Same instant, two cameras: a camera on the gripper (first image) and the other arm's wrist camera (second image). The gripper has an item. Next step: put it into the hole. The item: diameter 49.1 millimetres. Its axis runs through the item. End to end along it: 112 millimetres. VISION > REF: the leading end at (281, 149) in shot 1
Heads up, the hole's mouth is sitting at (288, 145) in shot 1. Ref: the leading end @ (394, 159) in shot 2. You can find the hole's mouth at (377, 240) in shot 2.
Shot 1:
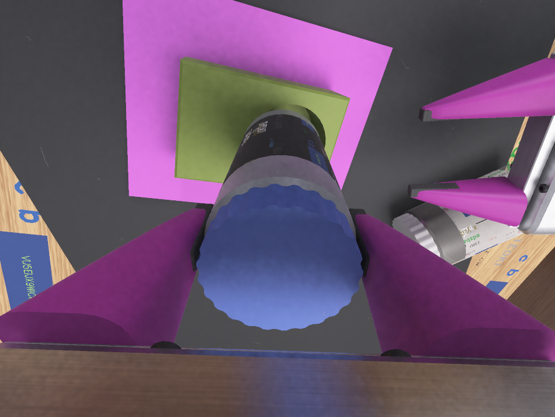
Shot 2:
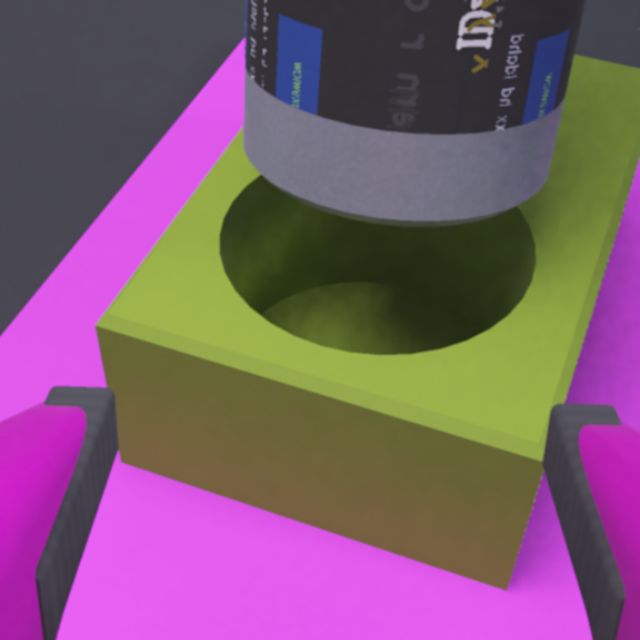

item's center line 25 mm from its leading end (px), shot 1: (281, 164)
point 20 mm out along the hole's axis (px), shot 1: (295, 155)
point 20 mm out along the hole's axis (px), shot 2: (386, 138)
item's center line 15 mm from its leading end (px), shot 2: (405, 68)
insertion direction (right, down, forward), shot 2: [-0.02, 0.65, 0.76]
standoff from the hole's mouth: 11.3 mm
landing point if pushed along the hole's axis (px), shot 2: (389, 214)
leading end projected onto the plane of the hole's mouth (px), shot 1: (278, 143)
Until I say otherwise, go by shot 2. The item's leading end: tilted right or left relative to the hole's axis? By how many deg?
1° left
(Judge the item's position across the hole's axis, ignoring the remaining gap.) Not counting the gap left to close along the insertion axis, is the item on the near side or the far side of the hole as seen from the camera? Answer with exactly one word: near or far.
far
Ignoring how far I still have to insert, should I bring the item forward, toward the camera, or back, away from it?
I should bring it forward.
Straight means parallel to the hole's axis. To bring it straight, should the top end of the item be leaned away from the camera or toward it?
Lean it 12 degrees toward the camera.
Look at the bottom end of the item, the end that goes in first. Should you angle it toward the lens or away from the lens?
away
